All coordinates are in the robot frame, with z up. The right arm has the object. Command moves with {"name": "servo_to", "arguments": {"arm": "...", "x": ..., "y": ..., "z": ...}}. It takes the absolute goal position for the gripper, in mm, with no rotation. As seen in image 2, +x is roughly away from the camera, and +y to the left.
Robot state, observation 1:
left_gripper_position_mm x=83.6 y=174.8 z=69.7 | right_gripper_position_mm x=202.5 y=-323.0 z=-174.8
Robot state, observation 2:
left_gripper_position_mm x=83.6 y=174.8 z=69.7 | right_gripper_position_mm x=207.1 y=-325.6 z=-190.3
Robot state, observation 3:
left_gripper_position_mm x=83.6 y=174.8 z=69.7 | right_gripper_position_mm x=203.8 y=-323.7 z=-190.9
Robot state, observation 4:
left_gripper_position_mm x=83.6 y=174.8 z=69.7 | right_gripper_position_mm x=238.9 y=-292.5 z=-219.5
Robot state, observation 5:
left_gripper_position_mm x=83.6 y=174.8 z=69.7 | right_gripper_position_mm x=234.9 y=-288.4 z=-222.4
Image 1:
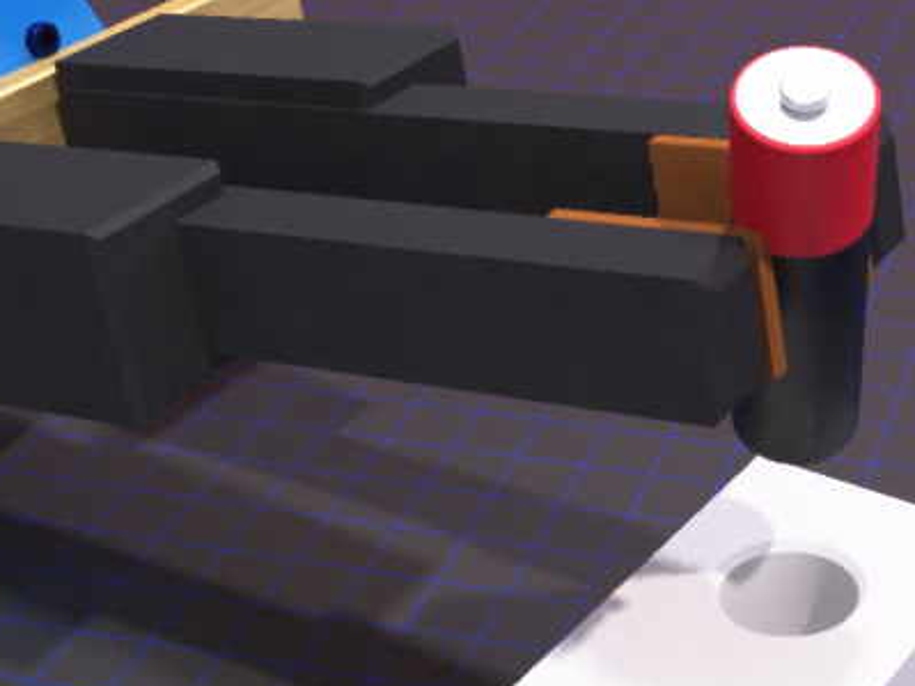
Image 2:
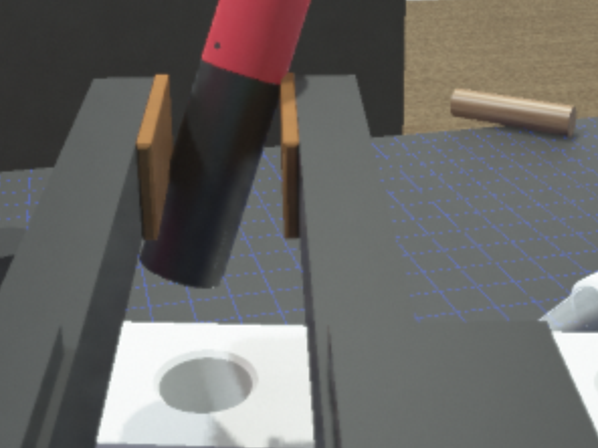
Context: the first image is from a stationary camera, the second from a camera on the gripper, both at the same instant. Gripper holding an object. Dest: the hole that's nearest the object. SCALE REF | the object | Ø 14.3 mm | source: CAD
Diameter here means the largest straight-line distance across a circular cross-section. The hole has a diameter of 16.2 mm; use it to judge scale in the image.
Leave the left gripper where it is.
{"name": "servo_to", "arguments": {"arm": "left", "x": 83.6, "y": 174.8, "z": 69.7}}
